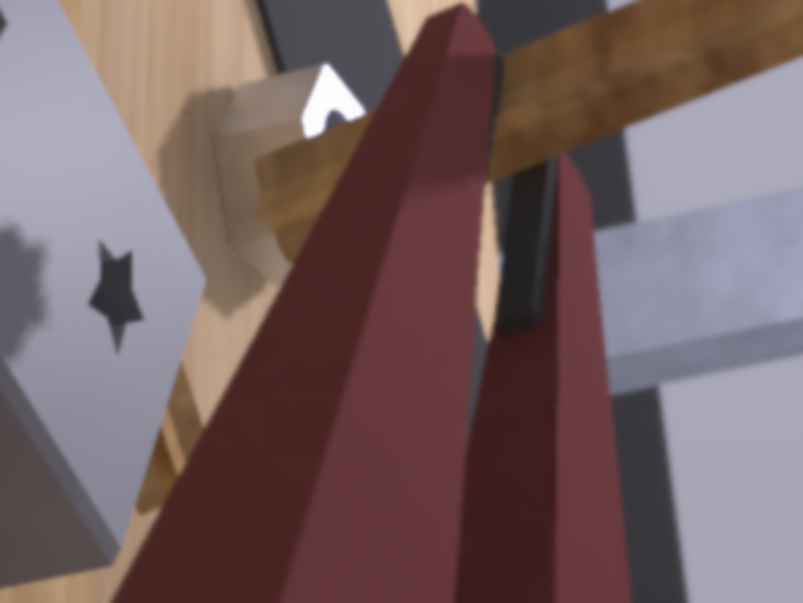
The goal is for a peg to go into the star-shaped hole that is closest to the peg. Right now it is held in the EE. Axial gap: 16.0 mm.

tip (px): [276, 210]
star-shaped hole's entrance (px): [116, 293]
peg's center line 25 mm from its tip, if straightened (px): [498, 160]
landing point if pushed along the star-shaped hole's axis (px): [137, 240]
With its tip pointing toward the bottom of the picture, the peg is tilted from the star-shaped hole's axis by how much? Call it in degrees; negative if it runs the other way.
9
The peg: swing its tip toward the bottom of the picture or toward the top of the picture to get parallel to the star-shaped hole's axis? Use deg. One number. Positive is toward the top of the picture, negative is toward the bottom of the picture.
9
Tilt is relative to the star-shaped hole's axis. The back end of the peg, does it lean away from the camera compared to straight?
No
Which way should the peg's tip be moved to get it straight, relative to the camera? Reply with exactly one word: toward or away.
toward
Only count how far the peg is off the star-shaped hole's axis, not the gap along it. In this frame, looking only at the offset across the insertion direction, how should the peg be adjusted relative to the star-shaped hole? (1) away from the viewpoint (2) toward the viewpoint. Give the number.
2
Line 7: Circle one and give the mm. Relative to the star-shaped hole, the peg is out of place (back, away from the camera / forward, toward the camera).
Back, away from the camera, 6.2 mm
